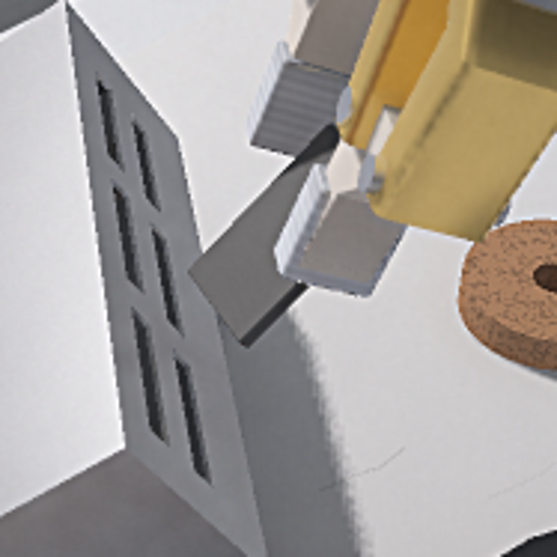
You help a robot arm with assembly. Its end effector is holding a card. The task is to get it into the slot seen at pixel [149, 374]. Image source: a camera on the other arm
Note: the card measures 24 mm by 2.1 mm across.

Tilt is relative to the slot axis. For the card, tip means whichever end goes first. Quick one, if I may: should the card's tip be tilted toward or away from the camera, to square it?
Away
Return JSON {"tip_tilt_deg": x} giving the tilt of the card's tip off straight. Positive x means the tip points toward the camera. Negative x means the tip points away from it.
{"tip_tilt_deg": 9}
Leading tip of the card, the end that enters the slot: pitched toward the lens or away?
Toward the lens
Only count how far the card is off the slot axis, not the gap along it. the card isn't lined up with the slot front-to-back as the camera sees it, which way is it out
back, away from the camera
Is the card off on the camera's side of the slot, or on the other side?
the other side
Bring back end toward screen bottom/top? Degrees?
Toward screen bottom, 15°
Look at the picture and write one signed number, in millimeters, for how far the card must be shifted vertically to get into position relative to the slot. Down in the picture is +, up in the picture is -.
+3.7 mm
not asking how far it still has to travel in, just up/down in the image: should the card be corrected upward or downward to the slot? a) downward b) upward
a
